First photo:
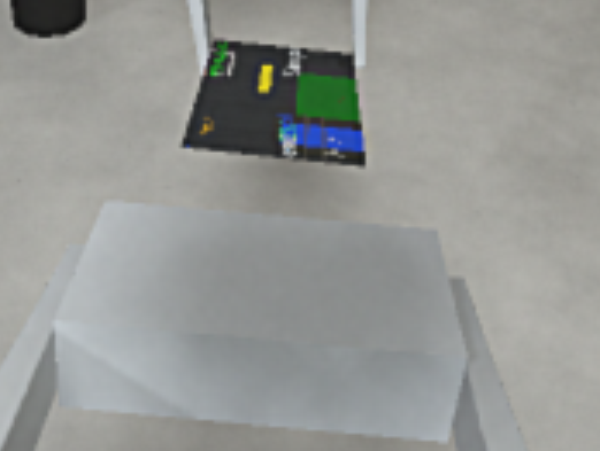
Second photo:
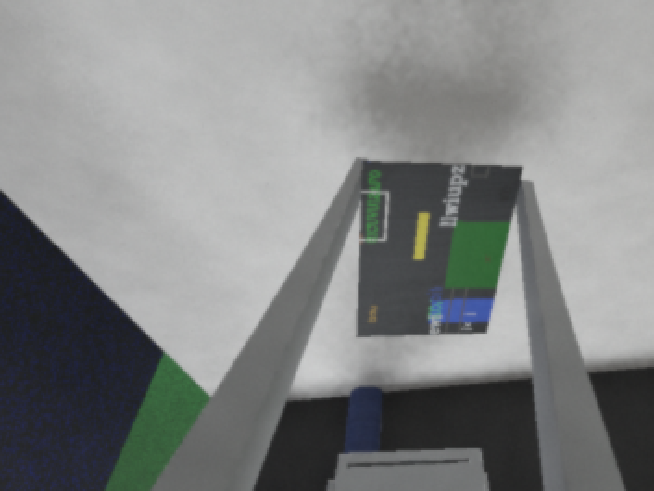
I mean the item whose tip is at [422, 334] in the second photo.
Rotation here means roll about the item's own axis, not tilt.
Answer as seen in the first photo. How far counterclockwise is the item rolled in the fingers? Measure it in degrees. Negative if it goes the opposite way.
-10
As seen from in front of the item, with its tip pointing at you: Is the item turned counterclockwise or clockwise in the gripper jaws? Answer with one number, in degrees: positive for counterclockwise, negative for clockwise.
-10
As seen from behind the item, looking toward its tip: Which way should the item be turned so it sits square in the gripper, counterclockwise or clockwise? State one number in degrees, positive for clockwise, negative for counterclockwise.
10
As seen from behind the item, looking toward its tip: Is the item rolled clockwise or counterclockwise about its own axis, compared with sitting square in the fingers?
Counterclockwise
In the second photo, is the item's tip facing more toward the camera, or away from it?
Away
